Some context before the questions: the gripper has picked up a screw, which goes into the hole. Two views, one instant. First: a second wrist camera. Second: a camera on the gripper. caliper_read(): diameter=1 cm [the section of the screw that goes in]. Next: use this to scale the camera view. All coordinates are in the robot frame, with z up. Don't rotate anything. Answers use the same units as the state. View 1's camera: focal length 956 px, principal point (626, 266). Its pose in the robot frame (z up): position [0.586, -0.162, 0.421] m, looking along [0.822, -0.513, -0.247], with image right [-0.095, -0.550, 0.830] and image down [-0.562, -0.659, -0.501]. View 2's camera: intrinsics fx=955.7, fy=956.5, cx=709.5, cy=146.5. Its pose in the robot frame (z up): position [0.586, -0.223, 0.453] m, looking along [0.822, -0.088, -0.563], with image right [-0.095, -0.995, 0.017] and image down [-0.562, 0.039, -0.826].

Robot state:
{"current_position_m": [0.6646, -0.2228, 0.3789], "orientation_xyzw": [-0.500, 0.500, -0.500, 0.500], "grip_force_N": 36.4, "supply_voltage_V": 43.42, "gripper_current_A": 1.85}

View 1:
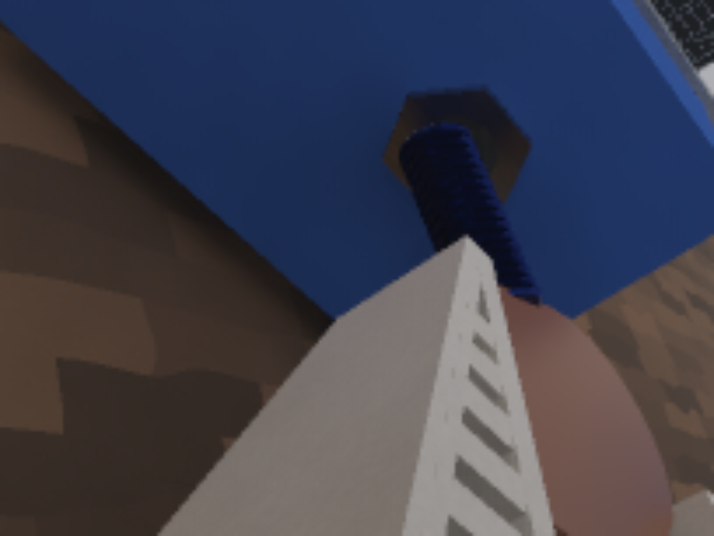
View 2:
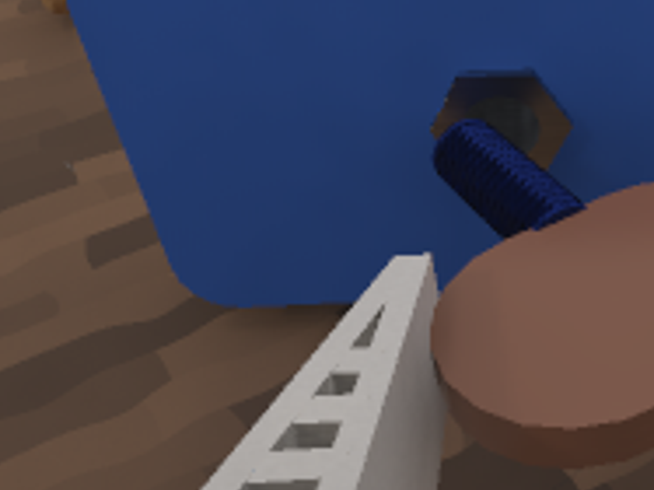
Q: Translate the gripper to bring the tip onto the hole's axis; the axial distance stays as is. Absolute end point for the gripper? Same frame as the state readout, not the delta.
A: [0.6646, -0.2274, 0.3785]
